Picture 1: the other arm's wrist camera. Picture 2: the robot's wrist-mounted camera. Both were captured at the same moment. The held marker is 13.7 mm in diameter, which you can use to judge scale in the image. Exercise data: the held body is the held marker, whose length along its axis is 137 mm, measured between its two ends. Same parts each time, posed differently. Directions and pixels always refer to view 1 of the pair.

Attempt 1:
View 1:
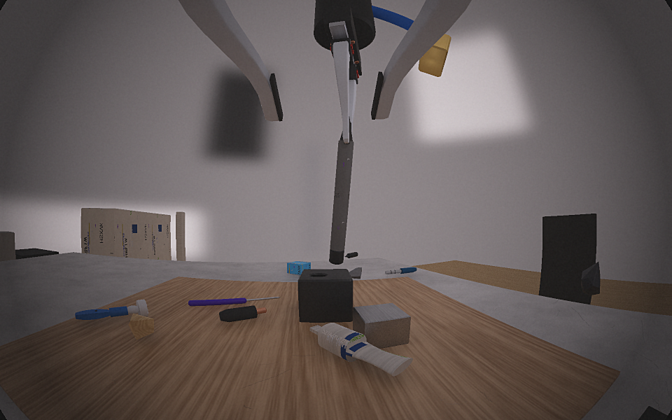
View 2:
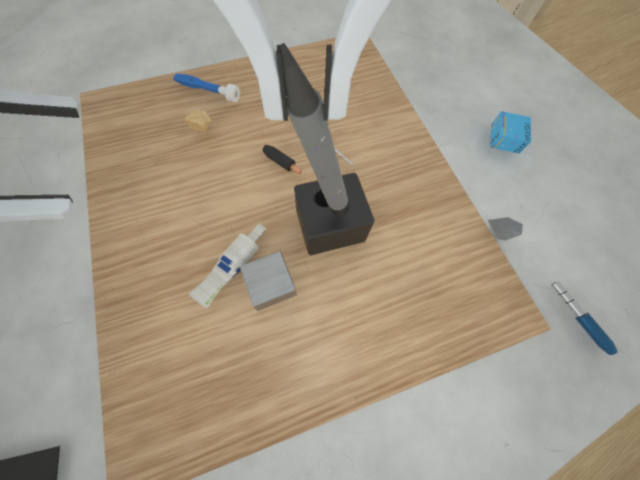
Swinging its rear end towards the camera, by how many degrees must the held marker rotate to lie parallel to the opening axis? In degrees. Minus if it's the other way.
-14
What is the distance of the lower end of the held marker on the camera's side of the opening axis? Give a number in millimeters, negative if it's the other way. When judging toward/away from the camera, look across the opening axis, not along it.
-6.5
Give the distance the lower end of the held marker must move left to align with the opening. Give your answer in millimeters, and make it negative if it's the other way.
16.9

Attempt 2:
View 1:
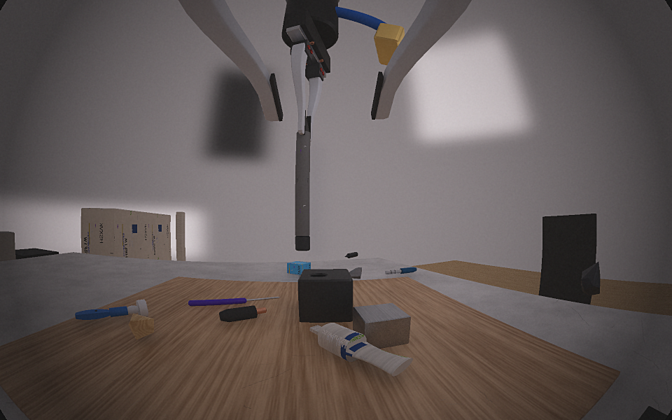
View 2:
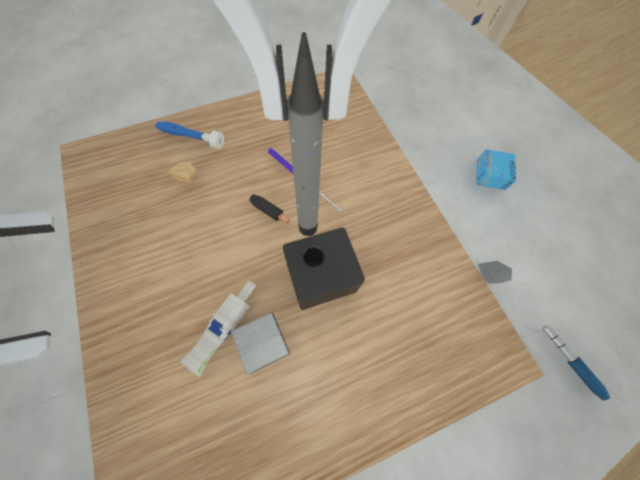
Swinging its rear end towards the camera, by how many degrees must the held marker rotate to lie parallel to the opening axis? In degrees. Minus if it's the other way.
0
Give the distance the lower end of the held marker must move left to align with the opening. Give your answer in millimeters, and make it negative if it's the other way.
-13.9
